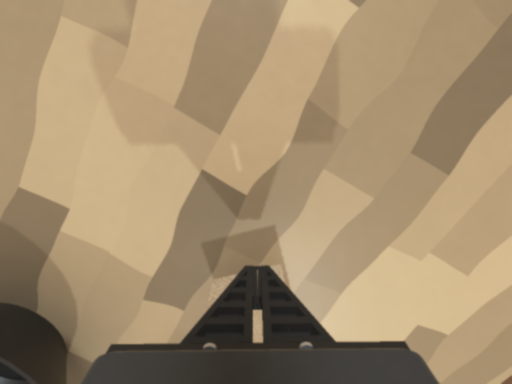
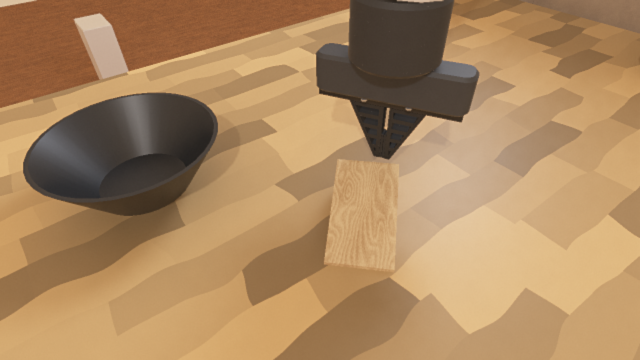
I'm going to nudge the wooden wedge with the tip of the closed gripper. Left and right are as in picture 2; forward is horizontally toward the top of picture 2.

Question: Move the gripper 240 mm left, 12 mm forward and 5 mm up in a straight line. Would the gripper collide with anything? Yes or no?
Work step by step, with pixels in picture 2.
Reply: Path of the gripper's tip: [382, 154] to [105, 145]
Height above the table: 27 mm to 31 mm
After 123 mm, a finger hits the bowl at [216, 129].
Answer: Yes
